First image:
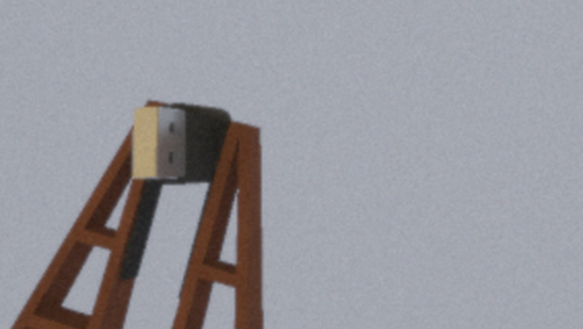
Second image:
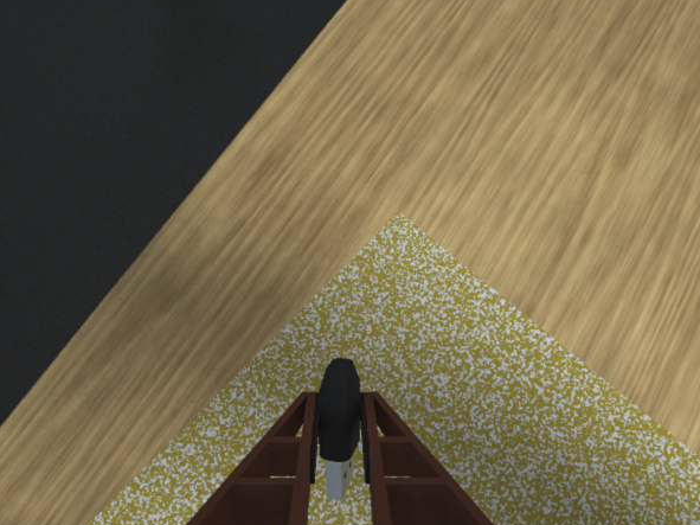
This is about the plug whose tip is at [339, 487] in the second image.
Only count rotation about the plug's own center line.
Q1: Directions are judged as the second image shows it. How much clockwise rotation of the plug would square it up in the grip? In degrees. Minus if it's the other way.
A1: -16

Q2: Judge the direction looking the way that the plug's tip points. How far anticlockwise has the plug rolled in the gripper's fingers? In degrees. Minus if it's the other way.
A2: -16

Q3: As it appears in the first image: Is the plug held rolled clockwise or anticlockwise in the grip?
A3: Anticlockwise

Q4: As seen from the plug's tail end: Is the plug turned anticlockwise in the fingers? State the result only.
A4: No
